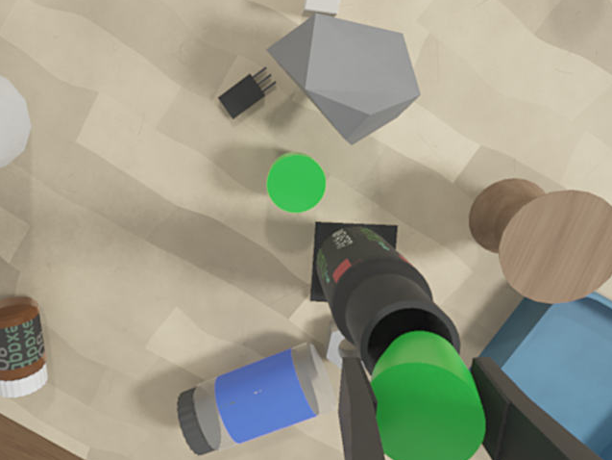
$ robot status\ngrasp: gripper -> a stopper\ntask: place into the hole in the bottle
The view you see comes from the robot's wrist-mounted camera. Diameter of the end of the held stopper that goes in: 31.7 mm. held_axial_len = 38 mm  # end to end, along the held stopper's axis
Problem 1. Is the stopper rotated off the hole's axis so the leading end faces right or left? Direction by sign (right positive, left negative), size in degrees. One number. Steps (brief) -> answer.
Leading end at (422, 365)
30 mm back along its center line: (421, 405)
If it were straight, that would be at (451, 408)
The difference has a component of 28.5 px left
At about 3.4 px/mm, that's 28.5 / 3.4 = 8.4 mm
Its rear end leans asin(8.4 / 30) = 16° that way, so its leading end points right
=> +16

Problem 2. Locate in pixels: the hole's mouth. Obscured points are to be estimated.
(409, 347)

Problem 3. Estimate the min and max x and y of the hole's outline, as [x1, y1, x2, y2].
[367, 307, 452, 386]

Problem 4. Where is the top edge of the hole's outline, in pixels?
(412, 307)

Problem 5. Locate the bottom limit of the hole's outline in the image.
(407, 386)

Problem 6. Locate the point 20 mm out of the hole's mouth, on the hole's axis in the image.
(424, 370)

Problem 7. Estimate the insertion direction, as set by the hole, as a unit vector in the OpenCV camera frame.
[0.08, -0.15, 0.99]

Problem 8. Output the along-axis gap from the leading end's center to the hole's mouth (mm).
17.0 mm

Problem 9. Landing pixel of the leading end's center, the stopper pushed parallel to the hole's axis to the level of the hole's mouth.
(409, 346)

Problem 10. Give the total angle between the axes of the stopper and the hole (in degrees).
16°
